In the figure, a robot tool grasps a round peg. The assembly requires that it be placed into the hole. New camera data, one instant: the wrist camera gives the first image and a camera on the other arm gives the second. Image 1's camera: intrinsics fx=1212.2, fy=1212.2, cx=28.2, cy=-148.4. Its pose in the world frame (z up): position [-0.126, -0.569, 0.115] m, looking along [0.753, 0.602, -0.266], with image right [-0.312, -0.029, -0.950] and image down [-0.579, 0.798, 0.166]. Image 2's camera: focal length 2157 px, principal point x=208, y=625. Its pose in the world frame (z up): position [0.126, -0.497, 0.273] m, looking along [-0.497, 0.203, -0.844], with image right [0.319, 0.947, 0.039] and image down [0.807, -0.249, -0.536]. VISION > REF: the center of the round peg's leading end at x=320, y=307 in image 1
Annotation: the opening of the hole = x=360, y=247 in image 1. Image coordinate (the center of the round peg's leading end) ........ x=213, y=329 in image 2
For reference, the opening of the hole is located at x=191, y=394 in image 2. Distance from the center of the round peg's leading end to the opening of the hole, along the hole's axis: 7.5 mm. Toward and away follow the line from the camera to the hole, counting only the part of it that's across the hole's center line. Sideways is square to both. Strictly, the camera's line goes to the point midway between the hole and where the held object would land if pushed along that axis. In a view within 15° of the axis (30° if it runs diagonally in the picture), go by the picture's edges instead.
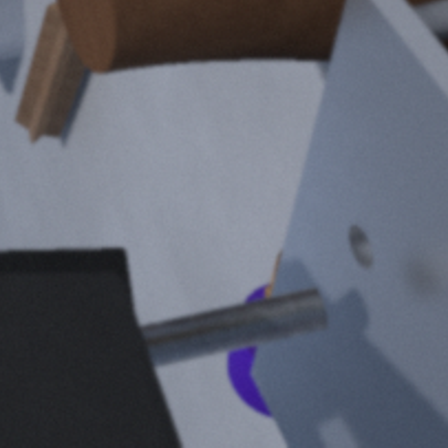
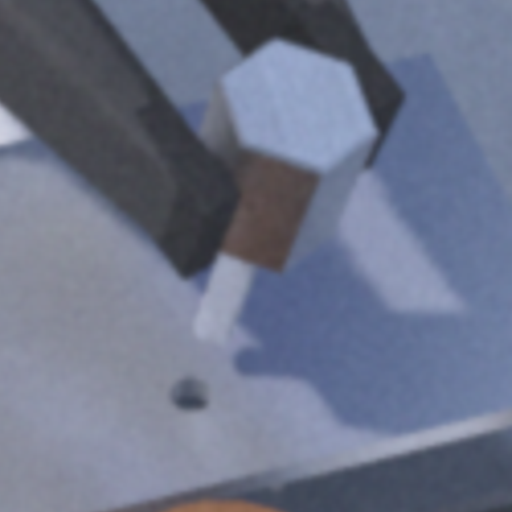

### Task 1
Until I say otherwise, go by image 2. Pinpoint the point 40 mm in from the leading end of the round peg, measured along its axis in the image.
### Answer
x=284, y=140
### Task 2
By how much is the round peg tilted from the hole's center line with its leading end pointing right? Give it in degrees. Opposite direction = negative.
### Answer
-10
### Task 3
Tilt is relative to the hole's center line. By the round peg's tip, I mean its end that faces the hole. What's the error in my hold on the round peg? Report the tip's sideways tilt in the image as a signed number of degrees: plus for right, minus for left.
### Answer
-10°
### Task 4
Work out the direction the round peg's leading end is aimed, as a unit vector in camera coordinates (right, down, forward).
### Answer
[-0.21, 0.44, 0.87]
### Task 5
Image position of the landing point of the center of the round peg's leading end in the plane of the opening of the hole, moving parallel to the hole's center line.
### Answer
x=211, y=364
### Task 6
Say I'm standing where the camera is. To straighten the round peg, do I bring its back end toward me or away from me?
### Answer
Away
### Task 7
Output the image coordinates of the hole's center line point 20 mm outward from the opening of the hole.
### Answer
x=196, y=297
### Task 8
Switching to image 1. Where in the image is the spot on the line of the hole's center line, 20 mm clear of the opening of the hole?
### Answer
x=224, y=286
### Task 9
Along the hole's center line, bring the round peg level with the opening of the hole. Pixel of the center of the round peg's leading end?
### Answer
x=370, y=292
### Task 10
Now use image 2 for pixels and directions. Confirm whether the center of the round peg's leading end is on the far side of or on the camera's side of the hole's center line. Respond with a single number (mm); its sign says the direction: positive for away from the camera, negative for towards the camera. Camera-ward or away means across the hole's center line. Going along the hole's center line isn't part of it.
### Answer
5.5
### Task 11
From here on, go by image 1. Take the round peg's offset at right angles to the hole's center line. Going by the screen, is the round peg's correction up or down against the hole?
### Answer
The correction is up on the screen.
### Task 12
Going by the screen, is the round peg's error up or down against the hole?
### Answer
The error is down on the screen.
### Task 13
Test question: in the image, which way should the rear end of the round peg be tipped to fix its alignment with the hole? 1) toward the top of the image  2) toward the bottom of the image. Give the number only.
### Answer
2
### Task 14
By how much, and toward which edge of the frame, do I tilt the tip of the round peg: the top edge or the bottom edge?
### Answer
4° toward the top edge
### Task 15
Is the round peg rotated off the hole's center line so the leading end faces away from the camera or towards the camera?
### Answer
Towards
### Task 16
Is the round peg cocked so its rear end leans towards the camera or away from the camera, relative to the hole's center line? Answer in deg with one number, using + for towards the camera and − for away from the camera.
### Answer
-11
